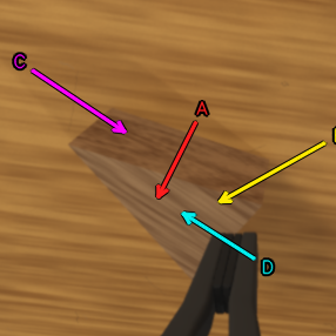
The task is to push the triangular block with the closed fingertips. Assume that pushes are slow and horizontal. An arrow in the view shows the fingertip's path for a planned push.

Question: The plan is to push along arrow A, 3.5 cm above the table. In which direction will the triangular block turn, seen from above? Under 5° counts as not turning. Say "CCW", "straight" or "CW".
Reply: CCW
